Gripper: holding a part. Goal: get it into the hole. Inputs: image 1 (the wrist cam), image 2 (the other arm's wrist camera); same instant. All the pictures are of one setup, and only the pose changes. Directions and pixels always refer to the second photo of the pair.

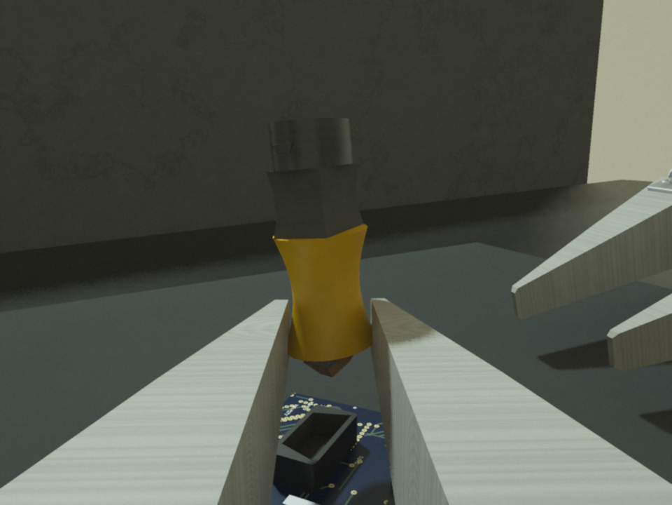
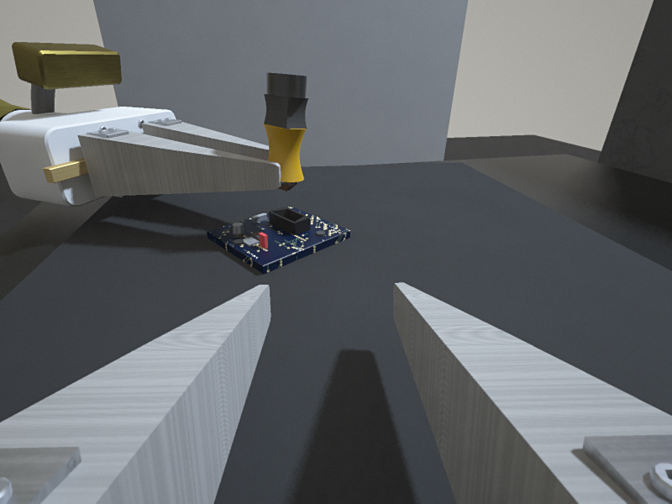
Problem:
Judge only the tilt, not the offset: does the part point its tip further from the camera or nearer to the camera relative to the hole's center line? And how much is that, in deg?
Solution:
nearer, 3°
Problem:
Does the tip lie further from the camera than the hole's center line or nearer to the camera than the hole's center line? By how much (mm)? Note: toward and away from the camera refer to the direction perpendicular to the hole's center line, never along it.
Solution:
nearer, 4.8 mm
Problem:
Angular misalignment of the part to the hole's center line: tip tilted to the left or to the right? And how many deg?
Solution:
left, 4°
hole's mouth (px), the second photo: (289, 214)
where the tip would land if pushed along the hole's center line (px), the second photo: (284, 217)

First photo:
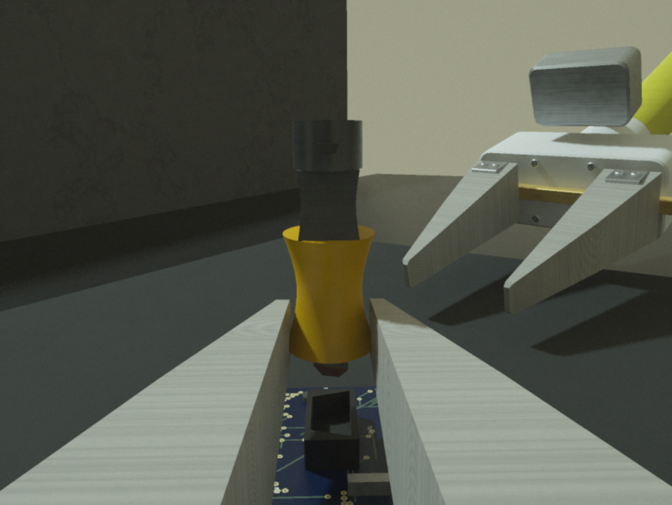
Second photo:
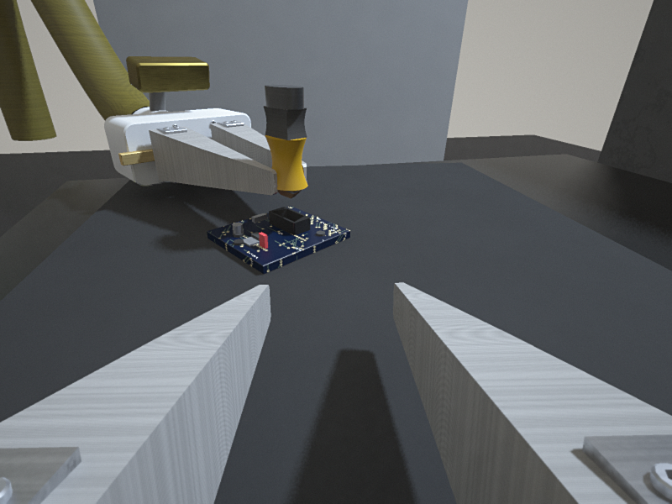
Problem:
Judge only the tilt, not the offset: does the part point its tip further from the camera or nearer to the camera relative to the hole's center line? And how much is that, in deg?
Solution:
0°
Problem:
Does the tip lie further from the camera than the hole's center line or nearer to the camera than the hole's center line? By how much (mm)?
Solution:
0.0 mm
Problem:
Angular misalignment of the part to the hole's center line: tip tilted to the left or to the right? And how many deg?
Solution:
0°
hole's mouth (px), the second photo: (289, 214)
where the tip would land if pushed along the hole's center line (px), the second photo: (289, 214)

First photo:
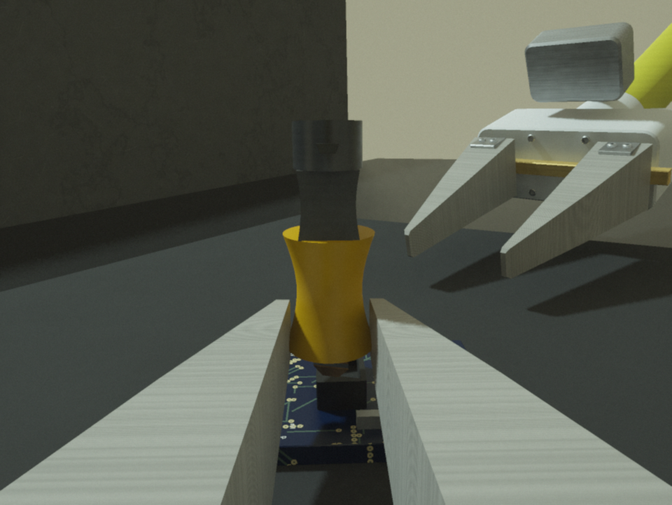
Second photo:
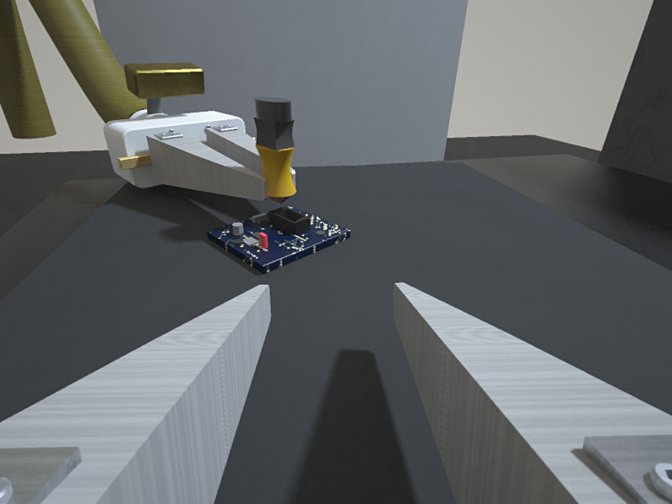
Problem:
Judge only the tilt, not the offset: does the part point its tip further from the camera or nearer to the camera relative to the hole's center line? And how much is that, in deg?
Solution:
further, 1°
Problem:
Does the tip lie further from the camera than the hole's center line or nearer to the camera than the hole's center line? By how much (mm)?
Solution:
further, 14.6 mm
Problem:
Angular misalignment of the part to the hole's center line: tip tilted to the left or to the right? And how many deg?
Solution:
0°
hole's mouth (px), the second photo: (289, 214)
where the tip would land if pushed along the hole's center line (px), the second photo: (278, 207)
